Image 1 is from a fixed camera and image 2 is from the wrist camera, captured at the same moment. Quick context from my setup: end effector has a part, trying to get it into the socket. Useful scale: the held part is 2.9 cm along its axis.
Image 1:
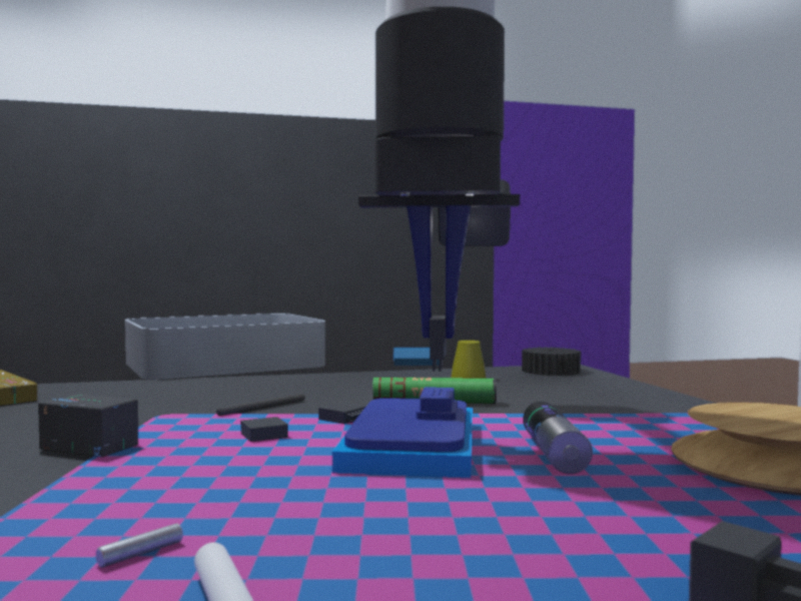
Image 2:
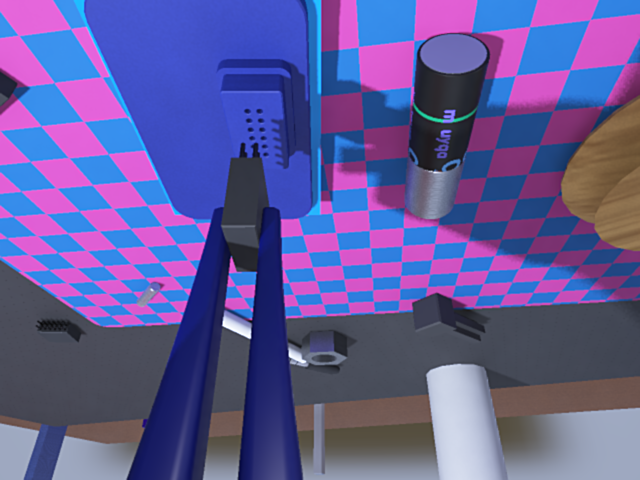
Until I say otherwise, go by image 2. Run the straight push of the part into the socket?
Yes. It's lined up and straight, so push it straight in.
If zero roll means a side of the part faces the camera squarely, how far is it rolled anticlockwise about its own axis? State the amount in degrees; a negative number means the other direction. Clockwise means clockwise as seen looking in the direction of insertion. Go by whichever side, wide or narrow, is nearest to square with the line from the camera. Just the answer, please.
11
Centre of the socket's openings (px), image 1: [437, 392]
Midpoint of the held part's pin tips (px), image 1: [437, 368]
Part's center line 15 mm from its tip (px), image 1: [438, 342]
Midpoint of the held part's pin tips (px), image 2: [253, 166]
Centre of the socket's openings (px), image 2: [257, 134]
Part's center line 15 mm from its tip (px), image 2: [249, 208]
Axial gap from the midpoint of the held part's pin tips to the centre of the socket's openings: 13 mm
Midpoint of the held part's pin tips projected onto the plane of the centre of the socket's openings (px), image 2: [257, 134]
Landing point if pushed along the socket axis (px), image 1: [437, 392]
